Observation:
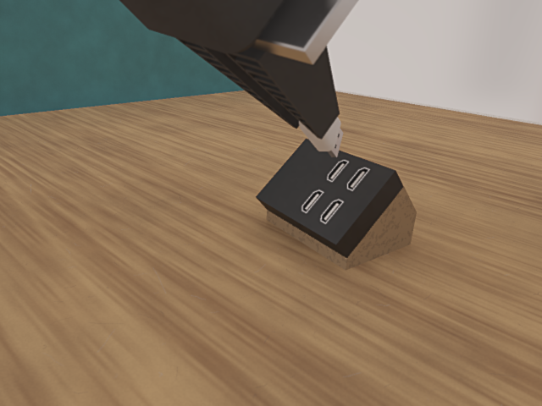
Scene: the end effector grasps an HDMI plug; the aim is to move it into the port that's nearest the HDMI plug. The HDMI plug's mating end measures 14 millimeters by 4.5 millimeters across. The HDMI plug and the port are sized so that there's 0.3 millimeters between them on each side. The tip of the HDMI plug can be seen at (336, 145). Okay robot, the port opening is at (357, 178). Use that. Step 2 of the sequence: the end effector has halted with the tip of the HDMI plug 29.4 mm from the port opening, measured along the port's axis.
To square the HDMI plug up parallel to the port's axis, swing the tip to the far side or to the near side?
near side
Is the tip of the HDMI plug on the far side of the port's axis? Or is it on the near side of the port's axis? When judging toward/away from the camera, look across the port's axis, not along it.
near side
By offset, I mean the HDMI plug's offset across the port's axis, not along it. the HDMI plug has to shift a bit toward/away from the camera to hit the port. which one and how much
away, 1.6 mm
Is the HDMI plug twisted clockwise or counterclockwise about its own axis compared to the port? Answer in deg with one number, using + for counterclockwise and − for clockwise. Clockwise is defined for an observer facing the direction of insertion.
23
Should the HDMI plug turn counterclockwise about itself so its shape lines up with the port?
no
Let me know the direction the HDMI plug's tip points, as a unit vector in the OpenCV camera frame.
[0.50, 0.41, 0.77]
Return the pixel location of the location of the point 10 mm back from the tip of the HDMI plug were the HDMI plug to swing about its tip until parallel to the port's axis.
(328, 132)
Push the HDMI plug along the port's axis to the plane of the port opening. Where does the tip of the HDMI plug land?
(357, 180)
